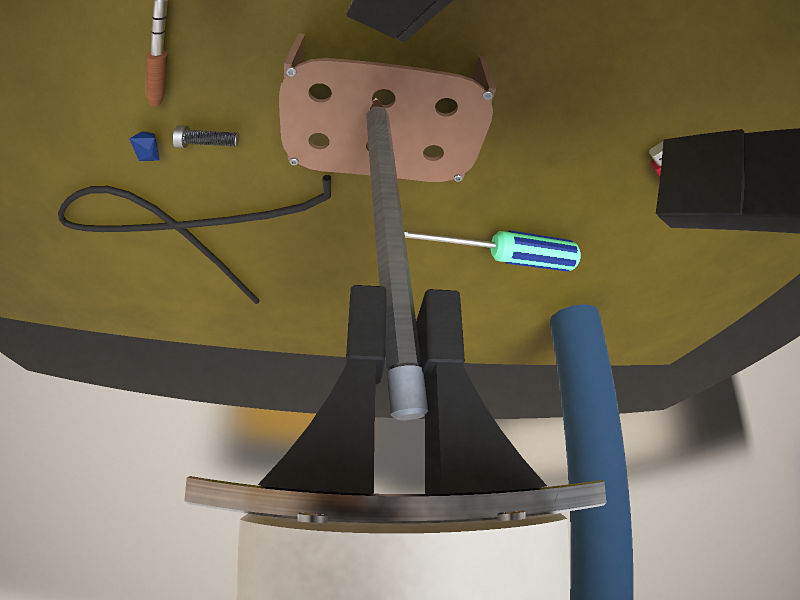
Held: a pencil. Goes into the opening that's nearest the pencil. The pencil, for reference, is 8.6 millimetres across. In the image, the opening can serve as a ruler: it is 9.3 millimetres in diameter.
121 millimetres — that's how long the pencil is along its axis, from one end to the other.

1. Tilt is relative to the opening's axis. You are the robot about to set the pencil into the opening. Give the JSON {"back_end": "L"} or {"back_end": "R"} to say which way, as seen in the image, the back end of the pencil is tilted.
{"back_end": "R"}
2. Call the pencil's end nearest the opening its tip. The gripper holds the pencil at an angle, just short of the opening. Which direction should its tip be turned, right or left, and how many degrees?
Right, 6 degrees
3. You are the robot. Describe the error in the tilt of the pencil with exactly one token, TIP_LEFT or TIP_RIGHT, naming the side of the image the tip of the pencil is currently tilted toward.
TIP_LEFT
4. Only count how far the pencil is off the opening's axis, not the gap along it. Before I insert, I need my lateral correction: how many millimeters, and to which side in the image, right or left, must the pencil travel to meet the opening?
3.1 mm, right
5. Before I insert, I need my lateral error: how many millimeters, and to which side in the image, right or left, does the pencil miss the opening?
3.1 mm, left
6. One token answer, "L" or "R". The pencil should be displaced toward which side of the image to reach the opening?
R
